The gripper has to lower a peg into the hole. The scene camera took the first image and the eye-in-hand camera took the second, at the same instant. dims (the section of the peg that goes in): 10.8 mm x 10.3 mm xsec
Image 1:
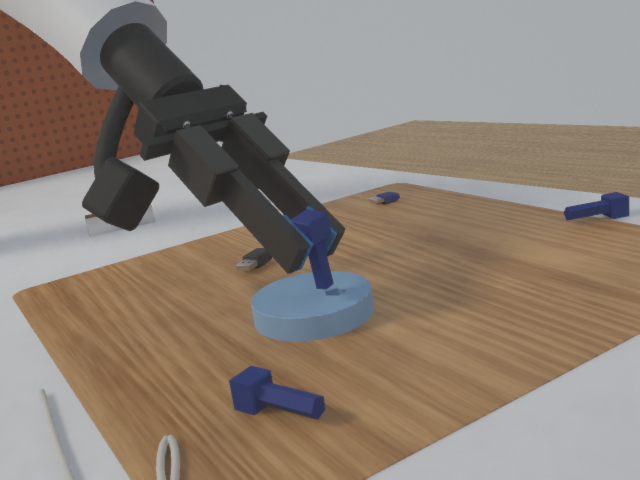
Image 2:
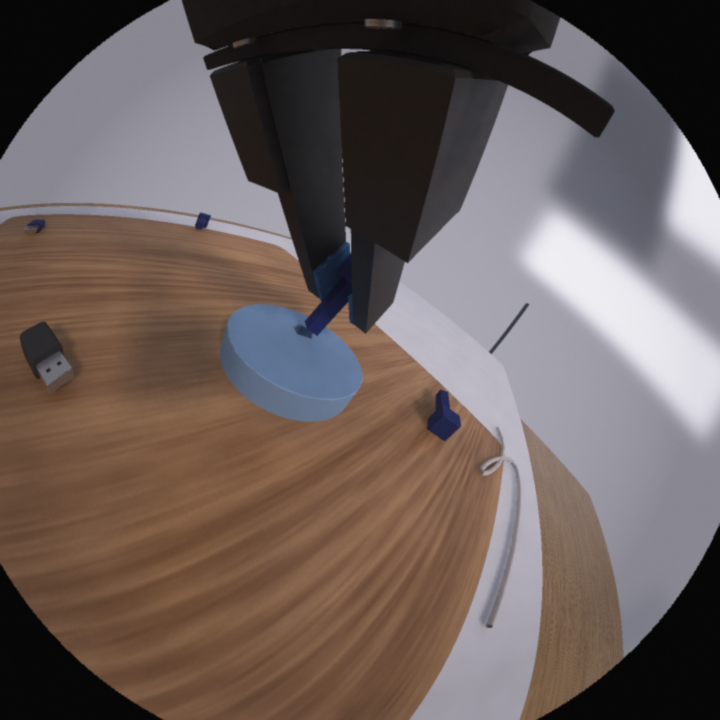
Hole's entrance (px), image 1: (334, 291)
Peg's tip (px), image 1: (324, 284)
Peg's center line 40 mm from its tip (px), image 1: (310, 227)
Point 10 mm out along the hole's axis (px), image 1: (332, 276)
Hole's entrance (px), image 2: (303, 330)
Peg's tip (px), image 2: (312, 328)
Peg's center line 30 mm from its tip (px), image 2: (349, 286)
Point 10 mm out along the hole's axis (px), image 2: (311, 315)
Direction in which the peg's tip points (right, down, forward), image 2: [-0.66, 0.63, 0.41]
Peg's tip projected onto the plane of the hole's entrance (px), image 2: (307, 337)
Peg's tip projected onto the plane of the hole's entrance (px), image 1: (325, 294)
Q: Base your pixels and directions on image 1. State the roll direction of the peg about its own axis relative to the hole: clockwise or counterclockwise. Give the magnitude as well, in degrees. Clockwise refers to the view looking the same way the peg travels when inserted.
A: Clockwise, 11°
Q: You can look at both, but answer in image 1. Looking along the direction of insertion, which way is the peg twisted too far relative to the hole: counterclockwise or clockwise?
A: clockwise
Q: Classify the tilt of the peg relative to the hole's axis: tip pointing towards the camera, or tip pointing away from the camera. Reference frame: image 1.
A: Away
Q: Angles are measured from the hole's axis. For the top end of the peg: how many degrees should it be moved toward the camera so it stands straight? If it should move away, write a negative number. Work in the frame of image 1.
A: -10°
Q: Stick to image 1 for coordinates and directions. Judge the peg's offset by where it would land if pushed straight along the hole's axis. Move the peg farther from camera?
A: Yes
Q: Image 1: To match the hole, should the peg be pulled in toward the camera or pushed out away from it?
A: Pushed out
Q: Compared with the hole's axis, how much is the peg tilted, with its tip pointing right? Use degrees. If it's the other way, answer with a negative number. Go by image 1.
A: 5
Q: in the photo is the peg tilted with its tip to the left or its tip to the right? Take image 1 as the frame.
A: right
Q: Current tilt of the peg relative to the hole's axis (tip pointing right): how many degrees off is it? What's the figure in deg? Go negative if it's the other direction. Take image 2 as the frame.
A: -11
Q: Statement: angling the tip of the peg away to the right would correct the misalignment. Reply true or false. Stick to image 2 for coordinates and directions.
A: true
